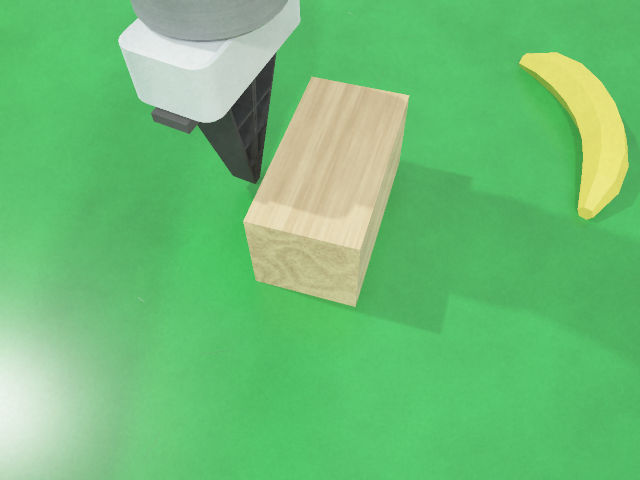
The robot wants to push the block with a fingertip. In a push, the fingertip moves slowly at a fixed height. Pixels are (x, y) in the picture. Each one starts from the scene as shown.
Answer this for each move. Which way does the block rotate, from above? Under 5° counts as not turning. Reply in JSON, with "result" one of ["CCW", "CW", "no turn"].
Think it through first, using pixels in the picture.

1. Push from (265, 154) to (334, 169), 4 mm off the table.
Center of mass: (332, 187)
Looking along the push, its line passes 32 mm left of the center of mass.
Pushing on the left turns it clockwise.
Answer: {"result": "CW"}

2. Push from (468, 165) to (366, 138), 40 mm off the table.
Center of mass: (332, 187)
Looking along the push, its line passes 30 mm right of the center of mass.
Pushing on the right turns it counterclockwise.
Answer: {"result": "CCW"}

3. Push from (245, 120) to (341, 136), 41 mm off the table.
Center of mass: (332, 187)
Looking along the push, its line passes 26 mm left of the center of mass.
Pushing on the left turns it clockwise.
Answer: {"result": "CW"}

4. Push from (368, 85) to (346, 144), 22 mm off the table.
Center of mass: (332, 187)
Looking along the push, its line passes 3 mm right of the center of mass.
That leaves almost no lever to turn it.
Answer: {"result": "no turn"}

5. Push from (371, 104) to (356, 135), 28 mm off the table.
Center of mass: (332, 187)
Looking along the push, its line passes 1 mm right of the center of mass.
That leaves almost no lever to turn it.
Answer: {"result": "no turn"}

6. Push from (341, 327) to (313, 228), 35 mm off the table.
Center of mass: (332, 187)
Looking along the push, its line passes 17 mm left of the center of mass.
Pushing on the left turns it clockwise.
Answer: {"result": "CW"}

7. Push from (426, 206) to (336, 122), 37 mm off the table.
Center of mass: (332, 187)
Looking along the push, its line passes 26 mm right of the center of mass.
Pushing on the right turns it counterclockwise.
Answer: {"result": "CCW"}

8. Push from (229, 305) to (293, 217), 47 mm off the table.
Center of mass: (332, 187)
The line of the push goes through the center of mass.
That leaves almost no lever to turn it.
Answer: {"result": "no turn"}
